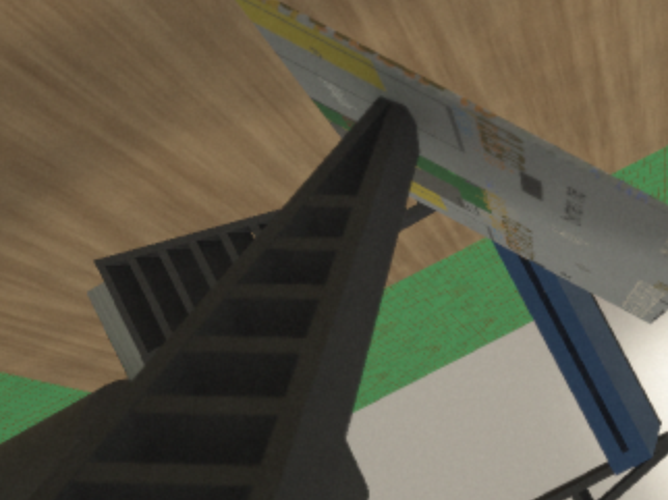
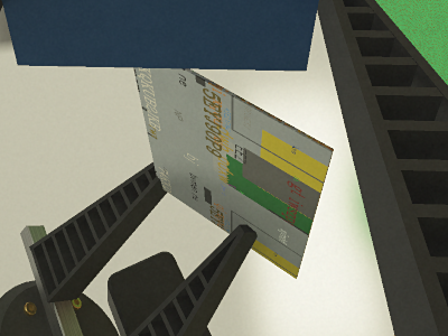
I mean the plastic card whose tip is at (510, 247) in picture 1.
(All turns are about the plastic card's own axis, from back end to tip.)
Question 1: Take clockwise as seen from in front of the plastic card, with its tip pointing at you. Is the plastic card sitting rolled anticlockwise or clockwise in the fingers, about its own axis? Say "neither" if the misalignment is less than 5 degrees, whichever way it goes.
Anticlockwise

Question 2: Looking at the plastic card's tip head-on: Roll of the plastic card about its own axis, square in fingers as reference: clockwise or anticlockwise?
Anticlockwise

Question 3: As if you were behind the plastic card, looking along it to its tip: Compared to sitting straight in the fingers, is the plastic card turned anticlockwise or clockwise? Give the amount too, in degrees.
27 degrees clockwise

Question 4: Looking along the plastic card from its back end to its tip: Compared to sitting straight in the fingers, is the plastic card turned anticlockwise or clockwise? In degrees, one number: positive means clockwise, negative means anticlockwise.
27
